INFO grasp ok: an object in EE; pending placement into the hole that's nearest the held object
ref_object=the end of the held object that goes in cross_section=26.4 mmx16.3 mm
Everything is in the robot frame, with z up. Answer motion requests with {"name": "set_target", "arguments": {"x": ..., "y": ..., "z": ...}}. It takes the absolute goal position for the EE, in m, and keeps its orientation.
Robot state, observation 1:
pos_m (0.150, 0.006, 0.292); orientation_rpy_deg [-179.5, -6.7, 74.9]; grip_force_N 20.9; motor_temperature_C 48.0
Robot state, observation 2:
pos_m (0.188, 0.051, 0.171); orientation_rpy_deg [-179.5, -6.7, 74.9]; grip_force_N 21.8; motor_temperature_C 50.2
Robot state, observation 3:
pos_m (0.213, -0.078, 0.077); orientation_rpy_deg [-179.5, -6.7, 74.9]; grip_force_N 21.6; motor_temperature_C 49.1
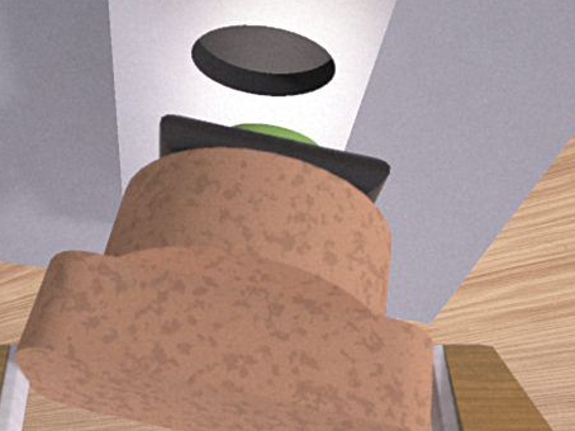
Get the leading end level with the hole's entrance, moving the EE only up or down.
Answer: {"name": "set_target", "arguments": {"x": 0.213, "y": -0.078, "z": 0.062}}
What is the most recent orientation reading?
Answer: [-179.5, -6.7, 74.9]
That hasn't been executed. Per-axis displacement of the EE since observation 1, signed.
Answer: (0.063, -0.084, -0.215)
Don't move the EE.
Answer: {"name": "set_target", "arguments": {"x": 0.213, "y": -0.078, "z": 0.077}}
